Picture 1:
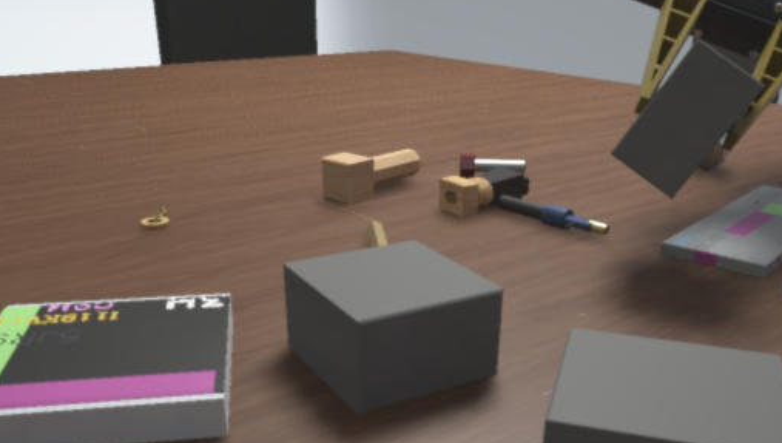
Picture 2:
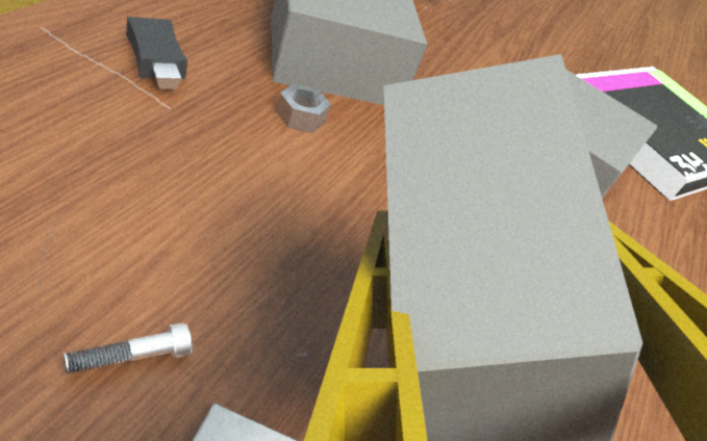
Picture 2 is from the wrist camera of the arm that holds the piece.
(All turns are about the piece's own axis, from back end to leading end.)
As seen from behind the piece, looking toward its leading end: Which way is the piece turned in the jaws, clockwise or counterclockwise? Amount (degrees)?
counterclockwise, 13°

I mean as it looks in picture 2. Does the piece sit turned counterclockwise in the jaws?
yes

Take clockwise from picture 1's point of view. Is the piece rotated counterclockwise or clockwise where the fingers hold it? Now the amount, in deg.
clockwise, 13°

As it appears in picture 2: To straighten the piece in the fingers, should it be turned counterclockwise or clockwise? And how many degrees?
clockwise, 13°
